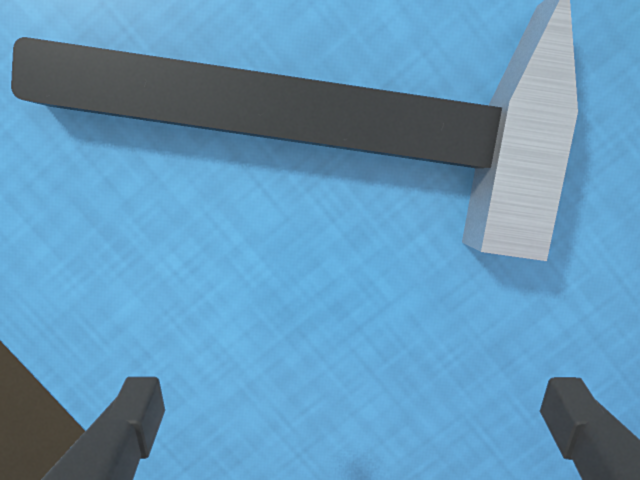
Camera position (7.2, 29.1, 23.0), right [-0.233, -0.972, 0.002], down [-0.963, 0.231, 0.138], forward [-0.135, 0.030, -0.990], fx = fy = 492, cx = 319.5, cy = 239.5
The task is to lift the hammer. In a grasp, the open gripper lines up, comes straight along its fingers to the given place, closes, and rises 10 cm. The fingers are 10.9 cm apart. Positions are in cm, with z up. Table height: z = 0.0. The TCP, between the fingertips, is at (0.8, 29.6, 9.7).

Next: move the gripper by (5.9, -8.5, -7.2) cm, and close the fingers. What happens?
It's held firmly, and lifts cleanly.

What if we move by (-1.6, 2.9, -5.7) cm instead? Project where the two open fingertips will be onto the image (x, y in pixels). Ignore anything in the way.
(149, 382) and (416, 382)

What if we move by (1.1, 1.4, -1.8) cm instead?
(129, 348) and (468, 348)

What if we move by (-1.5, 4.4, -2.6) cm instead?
(74, 428) and (389, 428)
